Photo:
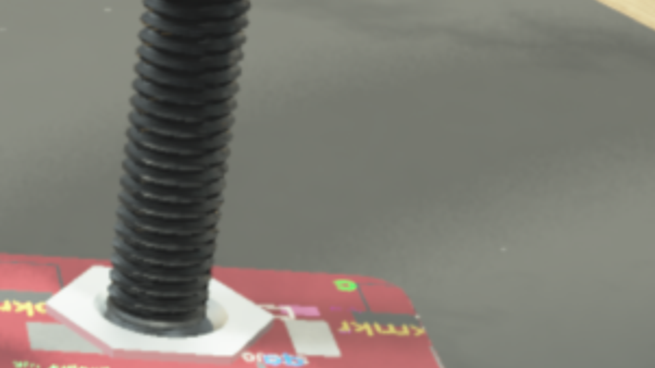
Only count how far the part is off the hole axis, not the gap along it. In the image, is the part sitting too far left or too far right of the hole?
Left
